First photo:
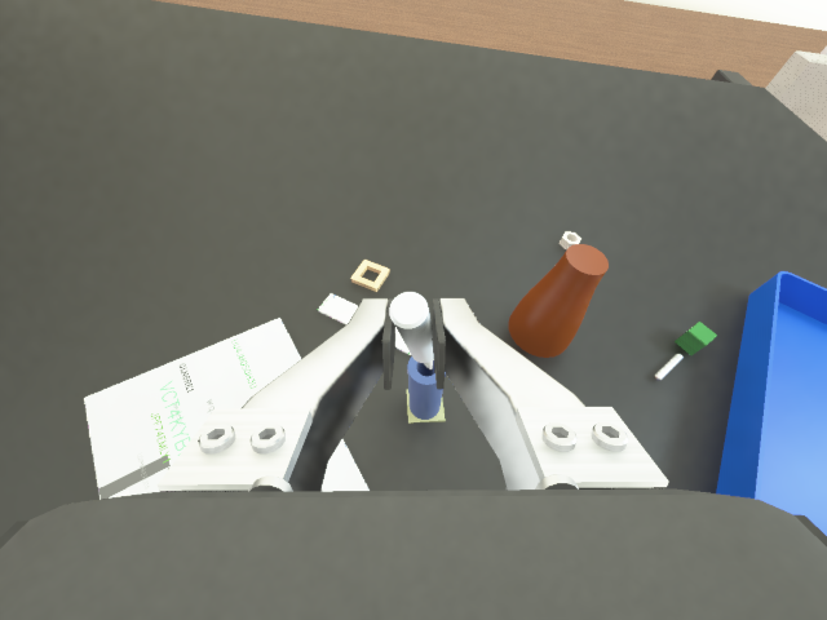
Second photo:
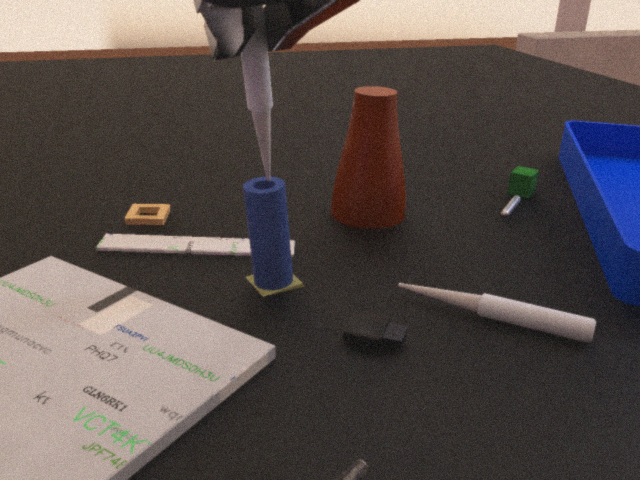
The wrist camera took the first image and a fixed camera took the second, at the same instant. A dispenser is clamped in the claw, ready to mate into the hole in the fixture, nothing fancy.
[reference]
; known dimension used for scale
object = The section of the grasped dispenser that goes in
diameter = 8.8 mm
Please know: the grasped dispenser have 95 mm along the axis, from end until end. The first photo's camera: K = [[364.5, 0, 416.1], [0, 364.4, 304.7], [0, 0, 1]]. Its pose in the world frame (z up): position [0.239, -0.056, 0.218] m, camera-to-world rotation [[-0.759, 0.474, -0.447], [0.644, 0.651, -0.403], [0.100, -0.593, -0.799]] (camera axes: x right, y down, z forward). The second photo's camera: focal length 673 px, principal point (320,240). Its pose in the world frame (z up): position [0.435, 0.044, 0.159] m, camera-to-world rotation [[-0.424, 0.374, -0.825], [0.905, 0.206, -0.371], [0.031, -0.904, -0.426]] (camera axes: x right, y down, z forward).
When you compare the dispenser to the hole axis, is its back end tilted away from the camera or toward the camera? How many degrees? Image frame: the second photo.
toward, 17.4 deg

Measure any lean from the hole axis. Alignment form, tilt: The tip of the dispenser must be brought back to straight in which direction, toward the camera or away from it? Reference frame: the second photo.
The tip must be brought back 17.4° toward the camera.

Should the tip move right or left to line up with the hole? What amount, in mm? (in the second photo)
left, 2.4 mm

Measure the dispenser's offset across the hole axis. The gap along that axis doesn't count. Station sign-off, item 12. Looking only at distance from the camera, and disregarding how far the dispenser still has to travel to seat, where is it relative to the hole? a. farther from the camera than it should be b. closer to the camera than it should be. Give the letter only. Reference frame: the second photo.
b

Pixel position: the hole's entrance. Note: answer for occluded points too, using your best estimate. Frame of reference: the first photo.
(426,366)

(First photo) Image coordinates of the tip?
(430,367)

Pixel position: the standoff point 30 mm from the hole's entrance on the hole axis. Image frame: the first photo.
(428,338)

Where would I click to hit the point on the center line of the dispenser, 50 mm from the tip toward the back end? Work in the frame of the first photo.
(422,345)

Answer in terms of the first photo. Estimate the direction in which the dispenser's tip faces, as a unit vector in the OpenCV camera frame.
[0.10, 0.34, 0.94]

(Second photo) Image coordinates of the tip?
(268,179)

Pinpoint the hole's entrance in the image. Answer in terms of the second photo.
(264,184)

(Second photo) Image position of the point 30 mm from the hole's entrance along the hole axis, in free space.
(258,126)

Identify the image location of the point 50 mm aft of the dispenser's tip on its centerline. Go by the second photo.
(258,92)

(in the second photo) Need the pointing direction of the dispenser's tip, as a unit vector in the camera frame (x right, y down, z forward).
[0.03, 0.70, 0.71]

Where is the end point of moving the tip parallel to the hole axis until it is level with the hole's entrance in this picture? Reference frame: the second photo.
(269,185)

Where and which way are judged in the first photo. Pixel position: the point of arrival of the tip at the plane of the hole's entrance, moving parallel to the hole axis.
(430,370)
